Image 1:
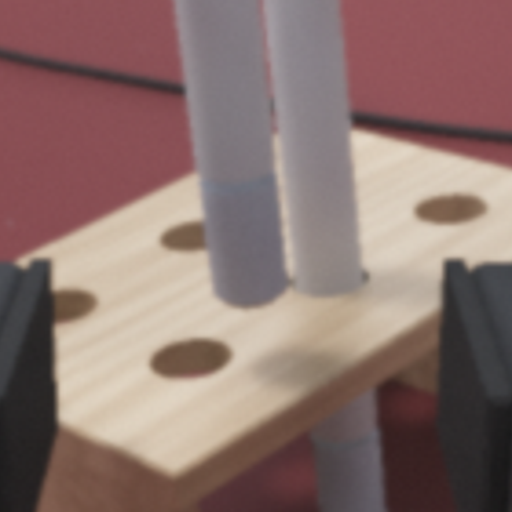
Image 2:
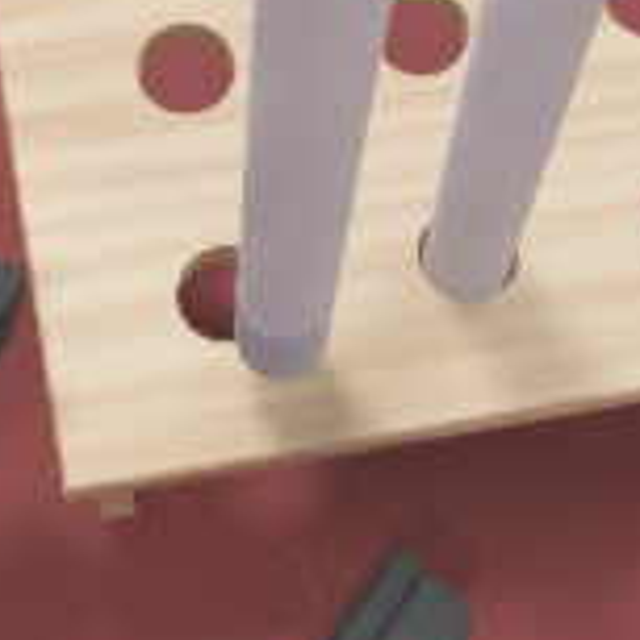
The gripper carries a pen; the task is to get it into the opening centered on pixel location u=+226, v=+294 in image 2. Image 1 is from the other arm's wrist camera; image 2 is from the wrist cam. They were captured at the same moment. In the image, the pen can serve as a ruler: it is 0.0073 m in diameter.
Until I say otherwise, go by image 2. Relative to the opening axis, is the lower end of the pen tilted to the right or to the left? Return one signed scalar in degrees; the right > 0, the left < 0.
-1.2
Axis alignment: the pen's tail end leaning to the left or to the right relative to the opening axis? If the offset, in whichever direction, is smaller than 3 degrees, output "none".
none
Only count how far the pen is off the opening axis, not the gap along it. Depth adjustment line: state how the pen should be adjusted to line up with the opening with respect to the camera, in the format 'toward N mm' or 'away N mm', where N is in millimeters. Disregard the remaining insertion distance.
away 5.6 mm
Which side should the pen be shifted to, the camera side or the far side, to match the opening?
The far side, 5.6 mm.
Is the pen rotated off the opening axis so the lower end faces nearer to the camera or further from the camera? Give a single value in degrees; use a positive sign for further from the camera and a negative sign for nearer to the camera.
-1.2
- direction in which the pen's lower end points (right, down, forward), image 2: [-0.04, 0.34, 0.94]
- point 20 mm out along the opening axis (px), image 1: (163, 171)
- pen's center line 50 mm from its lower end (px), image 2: (309, 106)
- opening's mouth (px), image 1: (190, 358)
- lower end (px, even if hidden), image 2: (280, 338)
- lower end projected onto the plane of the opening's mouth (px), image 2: (279, 361)
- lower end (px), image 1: (251, 297)
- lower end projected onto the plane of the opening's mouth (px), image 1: (260, 362)
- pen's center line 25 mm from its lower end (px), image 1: (222, 43)
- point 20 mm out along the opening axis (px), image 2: (224, 220)
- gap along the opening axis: 7.2 mm
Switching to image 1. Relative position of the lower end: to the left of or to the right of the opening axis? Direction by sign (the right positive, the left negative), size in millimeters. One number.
6.6
